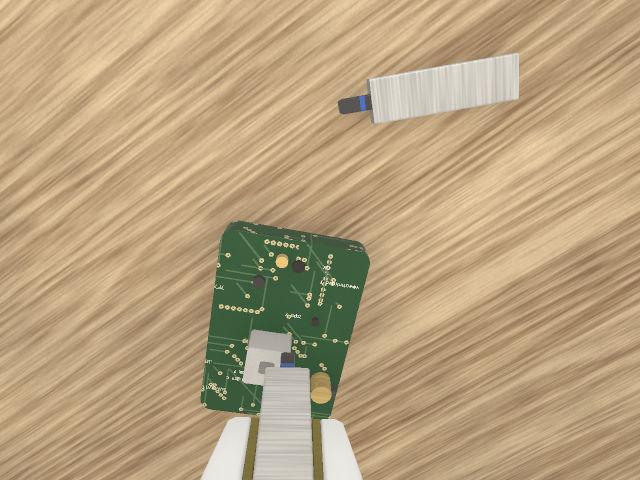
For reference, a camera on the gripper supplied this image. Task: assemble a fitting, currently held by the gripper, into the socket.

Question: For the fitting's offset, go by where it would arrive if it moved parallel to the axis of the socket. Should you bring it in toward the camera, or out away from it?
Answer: Out away from it
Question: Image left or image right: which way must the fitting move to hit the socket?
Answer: Image left
